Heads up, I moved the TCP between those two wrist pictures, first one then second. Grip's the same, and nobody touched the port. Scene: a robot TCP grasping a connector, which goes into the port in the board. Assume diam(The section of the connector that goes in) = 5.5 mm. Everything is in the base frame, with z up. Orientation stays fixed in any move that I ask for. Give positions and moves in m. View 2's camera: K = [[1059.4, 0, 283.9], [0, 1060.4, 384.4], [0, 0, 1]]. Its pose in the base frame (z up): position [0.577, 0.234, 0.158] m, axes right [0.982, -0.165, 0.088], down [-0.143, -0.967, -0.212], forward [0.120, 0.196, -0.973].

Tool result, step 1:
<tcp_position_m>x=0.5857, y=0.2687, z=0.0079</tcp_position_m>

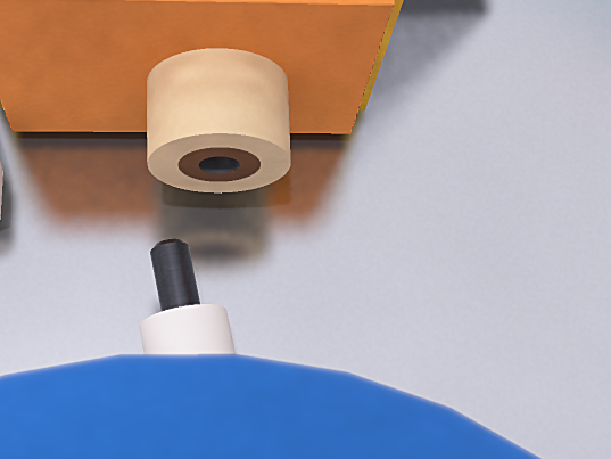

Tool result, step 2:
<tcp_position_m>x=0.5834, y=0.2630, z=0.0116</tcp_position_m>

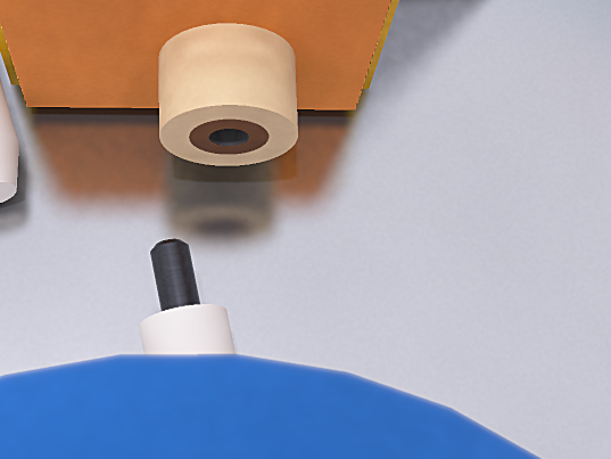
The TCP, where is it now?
x=0.5834, y=0.2630, z=0.0116
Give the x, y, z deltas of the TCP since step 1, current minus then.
x=-0.0023, y=-0.0057, z=0.0037
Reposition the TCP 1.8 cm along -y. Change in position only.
x=0.0000, y=-0.0180, z=0.0000
